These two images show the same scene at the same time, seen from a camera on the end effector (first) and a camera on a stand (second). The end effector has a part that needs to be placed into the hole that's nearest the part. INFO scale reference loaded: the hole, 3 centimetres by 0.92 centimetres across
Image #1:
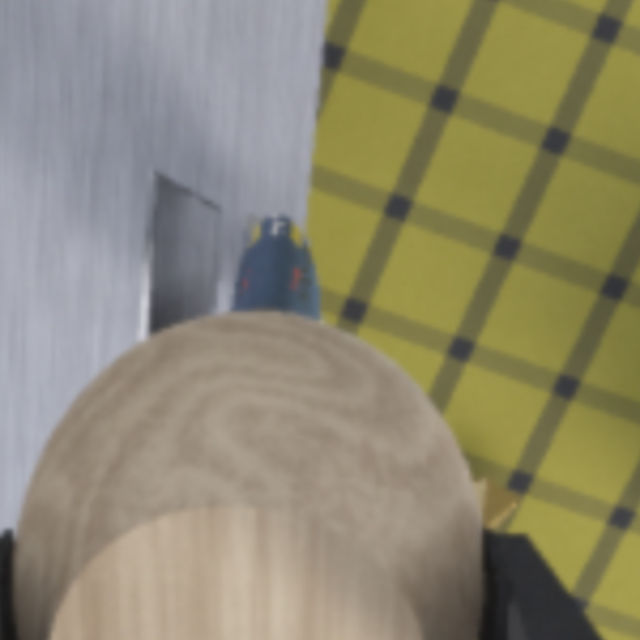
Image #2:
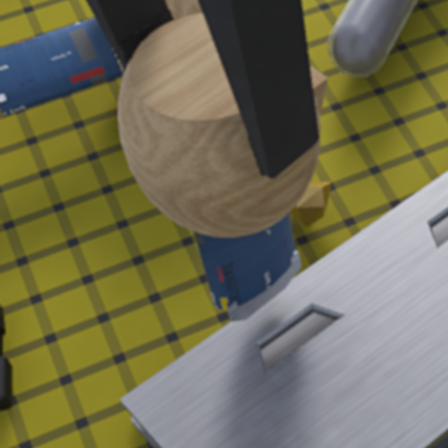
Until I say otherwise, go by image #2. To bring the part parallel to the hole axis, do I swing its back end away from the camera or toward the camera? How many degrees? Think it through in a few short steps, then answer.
If it were straight, the part would be seen about 37° from end-on
It's seen about 36° from end-on
Its back end leans 37 - 36 = 1° toward the camera, so its tip points away from the camera
Final answer: 1° away

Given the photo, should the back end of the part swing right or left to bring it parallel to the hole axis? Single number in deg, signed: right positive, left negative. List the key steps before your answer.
Tip at [260, 299]
50 mm back along its center line: [237, 198]
If it were straight, that would be at [232, 198]
The difference has a component of 5.7 px right
At about 3.57 px/mm, that's 5.7 / 3.57 = 1.6 mm
Its back end leans asin(1.6 / 50) = 2° that way, so its tip points left
Final answer: -2

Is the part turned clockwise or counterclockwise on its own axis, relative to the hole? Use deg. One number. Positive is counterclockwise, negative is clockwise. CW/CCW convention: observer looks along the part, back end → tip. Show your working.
Across its tip, its midline runs from [241, 315] to [279, 284]
Matched to the hole, that would run from [239, 313] to [281, 285]
So it's rolled about 5° counterclockwise
Final answer: 5

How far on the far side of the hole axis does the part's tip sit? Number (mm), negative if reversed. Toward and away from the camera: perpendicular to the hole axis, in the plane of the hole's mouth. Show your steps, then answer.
Image #2: tip at [260, 299], hole at [294, 333]
Image #1: tip at [280, 289], hole at [180, 278]
Let g be the gap along the axis, d the offset away from image #2's camera, and s the offset to the right in image #2
s ≈ -7.7 mm
In image #2 it looks 13.1 mm out along the axis: 0.57 g + 0.82 d + 0.01 s = 13.1
In image #1 it looks 14.5 mm across the axis (right is positive): 0.94 d - 0.33 s = 14.5
Solving: g = 4.8 mm, d = 12.7 mm
Final answer: 12.7
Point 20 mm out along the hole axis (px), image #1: [171, 329]
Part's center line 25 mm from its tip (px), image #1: [272, 360]
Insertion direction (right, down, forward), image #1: [0.03, -0.42, 0.91]
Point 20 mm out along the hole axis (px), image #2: [285, 297]
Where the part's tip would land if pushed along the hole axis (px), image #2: [263, 308]
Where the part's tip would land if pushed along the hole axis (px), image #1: [281, 277]

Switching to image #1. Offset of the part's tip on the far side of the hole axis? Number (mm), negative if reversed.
-1.9

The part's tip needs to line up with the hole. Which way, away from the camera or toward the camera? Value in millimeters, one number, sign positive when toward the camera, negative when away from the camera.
-1.9

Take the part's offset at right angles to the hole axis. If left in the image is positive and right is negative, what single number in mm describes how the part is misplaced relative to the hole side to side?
-14.7 mm
